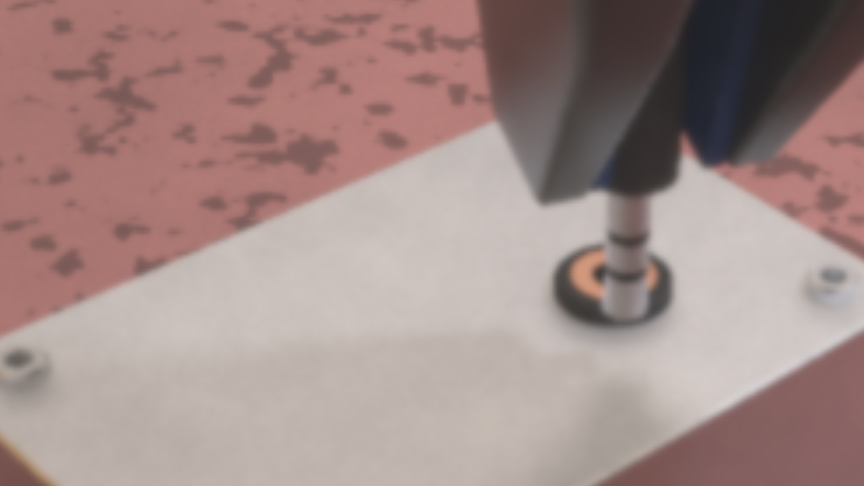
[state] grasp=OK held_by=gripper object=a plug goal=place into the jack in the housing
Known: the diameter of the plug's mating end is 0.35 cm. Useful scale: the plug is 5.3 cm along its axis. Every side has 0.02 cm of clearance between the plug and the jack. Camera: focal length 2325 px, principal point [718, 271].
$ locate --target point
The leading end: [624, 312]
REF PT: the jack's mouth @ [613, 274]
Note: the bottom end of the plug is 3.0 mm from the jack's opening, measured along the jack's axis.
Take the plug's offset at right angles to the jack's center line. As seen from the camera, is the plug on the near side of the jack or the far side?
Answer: near
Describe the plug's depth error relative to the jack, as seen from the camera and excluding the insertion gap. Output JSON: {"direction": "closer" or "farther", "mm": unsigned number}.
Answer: {"direction": "closer", "mm": 9.4}
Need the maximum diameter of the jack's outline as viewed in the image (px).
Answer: 45
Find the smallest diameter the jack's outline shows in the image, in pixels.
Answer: 26
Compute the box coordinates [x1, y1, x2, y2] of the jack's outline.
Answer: [591, 261, 636, 288]
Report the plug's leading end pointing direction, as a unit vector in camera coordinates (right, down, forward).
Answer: [-0.06, 0.81, 0.58]
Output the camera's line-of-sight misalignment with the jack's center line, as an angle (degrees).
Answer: 54.4
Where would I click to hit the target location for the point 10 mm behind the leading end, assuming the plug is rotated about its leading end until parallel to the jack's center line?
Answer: [629, 211]
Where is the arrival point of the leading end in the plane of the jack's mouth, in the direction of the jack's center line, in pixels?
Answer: [623, 341]
